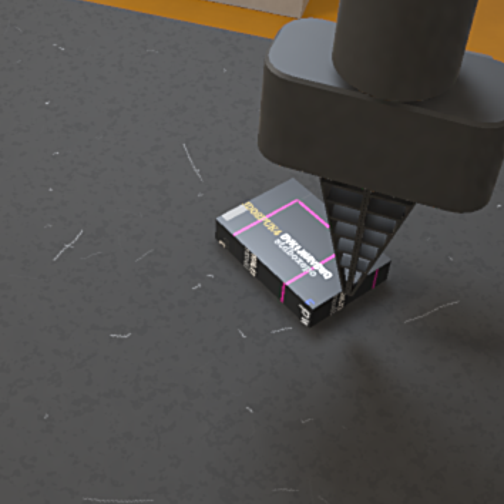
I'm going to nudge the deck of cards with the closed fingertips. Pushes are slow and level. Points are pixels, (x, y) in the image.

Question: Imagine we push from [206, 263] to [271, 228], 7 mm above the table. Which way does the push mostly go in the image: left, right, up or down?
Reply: right

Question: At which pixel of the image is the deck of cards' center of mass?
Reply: [300, 248]

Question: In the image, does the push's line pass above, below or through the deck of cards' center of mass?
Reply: Above it

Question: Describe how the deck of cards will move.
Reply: It slides, and turns clockwise by about 30° (seen from above).
